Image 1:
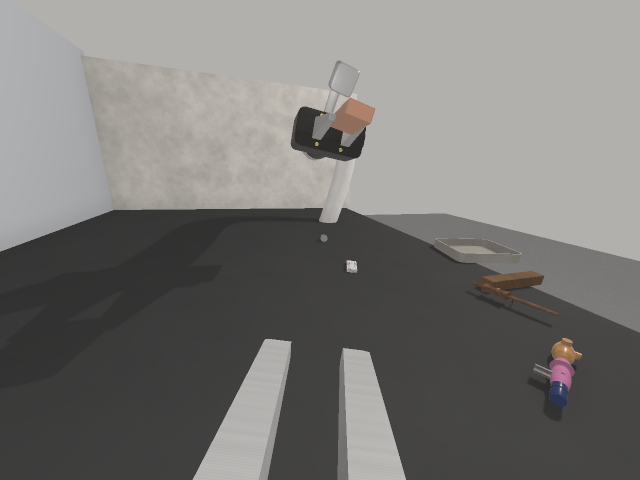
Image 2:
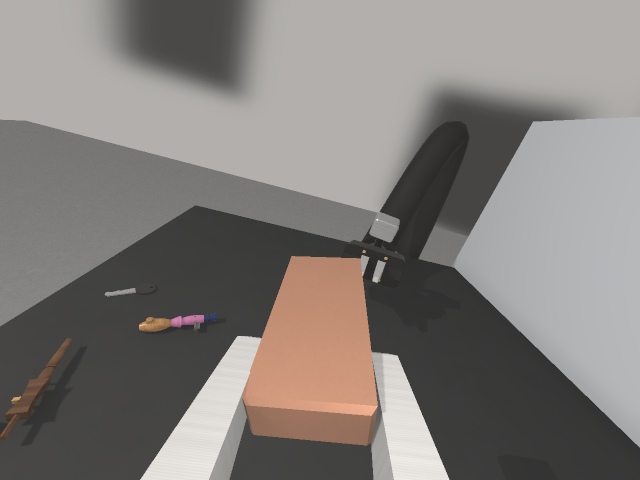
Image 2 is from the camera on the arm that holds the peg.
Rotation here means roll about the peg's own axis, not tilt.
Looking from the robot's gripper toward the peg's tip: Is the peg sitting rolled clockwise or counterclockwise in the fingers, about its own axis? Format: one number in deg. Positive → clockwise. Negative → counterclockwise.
-6
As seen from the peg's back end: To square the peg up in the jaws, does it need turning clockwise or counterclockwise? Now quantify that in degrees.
clockwise, 6°
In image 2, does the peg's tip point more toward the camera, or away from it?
away
